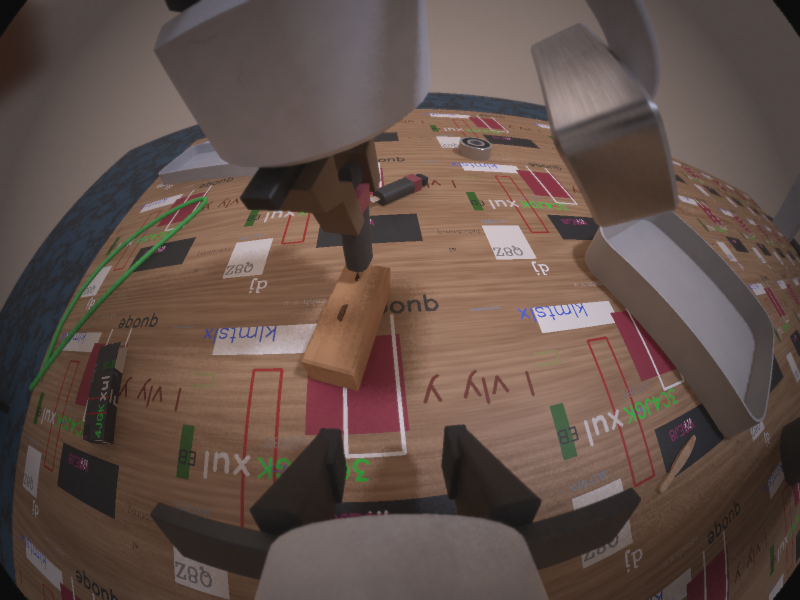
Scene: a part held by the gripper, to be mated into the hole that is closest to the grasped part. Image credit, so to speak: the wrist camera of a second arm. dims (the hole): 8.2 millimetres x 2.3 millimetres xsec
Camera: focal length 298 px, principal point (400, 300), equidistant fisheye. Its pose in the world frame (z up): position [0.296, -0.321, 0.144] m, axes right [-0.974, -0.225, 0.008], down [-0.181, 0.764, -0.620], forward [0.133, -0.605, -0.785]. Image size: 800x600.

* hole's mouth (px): (357, 275)
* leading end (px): (361, 271)
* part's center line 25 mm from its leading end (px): (356, 237)
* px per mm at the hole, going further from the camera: 1.3
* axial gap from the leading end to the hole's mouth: 1.7 mm
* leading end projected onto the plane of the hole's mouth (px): (361, 273)

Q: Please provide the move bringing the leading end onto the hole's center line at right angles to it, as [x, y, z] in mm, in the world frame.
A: [1.5, 1.6, 0.0]

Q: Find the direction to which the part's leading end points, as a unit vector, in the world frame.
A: [0.00, -0.01, -1.00]

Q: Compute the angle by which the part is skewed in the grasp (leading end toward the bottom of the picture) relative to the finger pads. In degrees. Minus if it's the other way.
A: 15

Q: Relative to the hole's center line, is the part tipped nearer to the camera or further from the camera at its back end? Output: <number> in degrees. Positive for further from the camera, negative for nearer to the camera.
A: 0

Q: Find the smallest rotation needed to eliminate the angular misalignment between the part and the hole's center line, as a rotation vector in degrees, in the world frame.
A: [0, 0, 0]

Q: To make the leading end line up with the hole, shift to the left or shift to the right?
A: left

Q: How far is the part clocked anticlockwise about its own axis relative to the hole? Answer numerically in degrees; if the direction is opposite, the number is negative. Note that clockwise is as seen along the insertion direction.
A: -3

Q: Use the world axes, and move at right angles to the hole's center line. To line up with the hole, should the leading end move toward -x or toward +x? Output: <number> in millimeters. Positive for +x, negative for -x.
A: 1.5
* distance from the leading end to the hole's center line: 2.2 mm
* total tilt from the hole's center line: 0°
